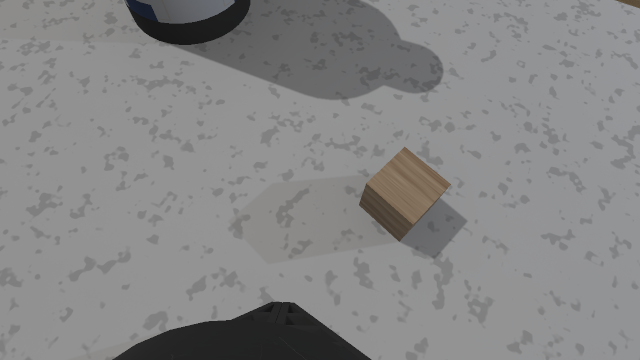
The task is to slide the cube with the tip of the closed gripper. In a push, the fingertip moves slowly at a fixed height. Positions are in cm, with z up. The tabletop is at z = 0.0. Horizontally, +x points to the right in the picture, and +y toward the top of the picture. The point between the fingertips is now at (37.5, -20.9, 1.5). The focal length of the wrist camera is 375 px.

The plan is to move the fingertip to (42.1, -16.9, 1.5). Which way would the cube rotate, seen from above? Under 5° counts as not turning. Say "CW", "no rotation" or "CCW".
CCW
